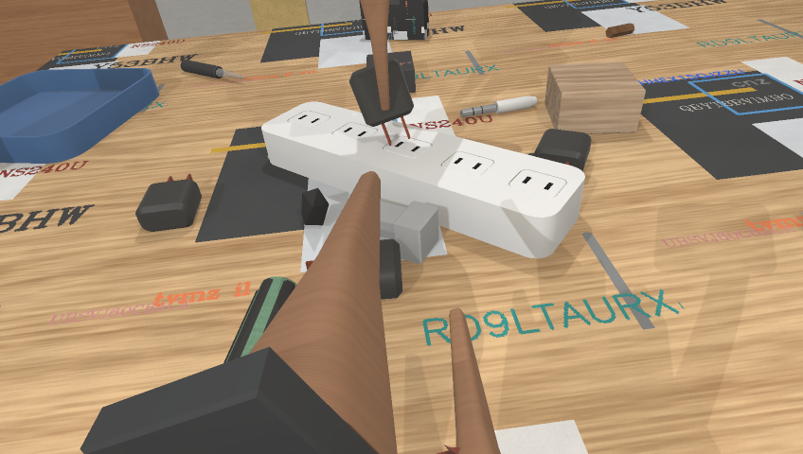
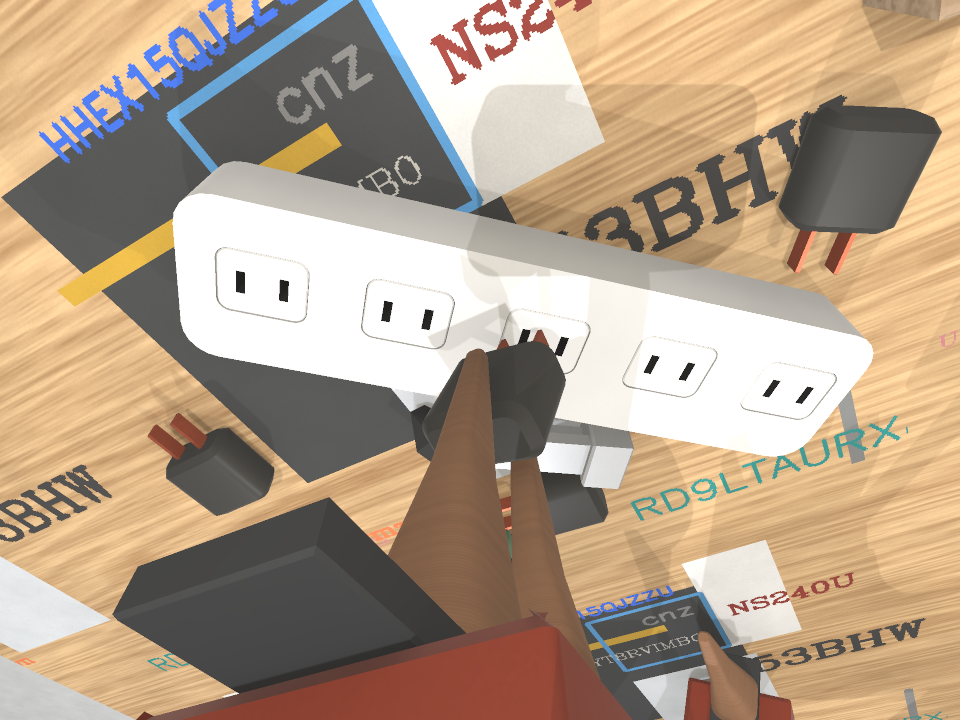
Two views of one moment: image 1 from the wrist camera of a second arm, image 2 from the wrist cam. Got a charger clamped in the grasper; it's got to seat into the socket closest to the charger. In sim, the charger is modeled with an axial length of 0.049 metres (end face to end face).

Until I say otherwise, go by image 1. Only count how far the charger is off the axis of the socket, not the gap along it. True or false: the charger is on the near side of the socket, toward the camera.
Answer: False

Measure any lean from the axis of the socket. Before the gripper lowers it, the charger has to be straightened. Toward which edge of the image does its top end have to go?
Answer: Right

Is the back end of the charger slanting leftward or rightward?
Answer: It slants leftward.

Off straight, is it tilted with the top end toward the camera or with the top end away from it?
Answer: Top away

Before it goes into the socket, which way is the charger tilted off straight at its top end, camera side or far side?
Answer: Far side

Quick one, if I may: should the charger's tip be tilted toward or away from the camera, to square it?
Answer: Away

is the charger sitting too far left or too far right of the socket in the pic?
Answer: too far left
